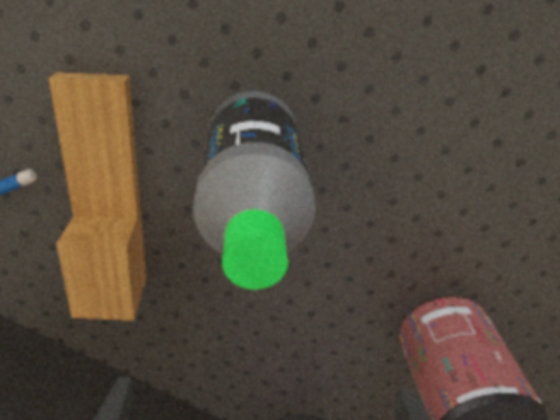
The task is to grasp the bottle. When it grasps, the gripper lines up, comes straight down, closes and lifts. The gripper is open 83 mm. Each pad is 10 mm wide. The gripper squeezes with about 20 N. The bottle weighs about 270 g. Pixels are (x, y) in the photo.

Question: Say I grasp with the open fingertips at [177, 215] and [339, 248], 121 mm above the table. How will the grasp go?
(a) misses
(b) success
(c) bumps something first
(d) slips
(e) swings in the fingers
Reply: b
